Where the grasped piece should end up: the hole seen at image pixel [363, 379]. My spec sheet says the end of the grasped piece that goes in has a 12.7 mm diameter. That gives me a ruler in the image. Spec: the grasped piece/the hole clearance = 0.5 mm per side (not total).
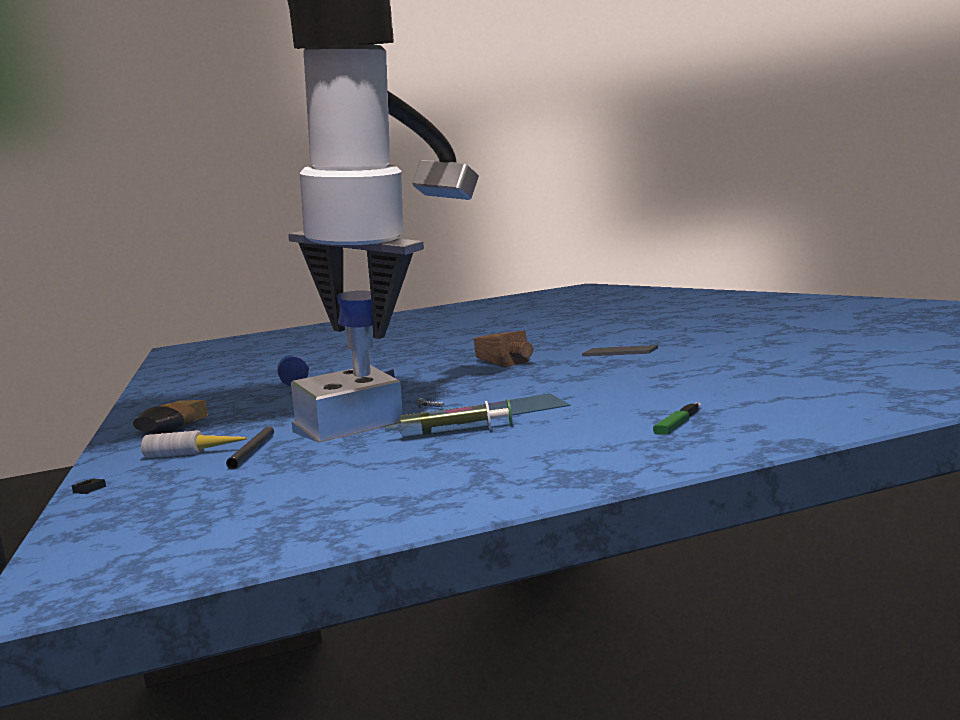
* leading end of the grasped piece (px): [361, 374]
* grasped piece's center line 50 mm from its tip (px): [358, 308]
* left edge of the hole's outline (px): [354, 380]
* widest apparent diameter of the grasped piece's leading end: 16 px
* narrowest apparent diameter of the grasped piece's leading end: 5 px
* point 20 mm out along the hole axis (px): [361, 354]
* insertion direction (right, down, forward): [0.04, 0.96, 0.28]
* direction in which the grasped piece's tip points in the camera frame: [0.00, 0.95, 0.31]
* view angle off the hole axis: 73°
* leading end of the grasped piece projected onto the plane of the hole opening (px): [362, 383]
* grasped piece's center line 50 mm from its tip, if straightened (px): [356, 308]
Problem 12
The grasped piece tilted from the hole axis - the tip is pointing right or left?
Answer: left
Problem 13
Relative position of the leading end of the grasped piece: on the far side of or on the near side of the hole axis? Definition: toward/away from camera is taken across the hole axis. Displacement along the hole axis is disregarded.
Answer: near side
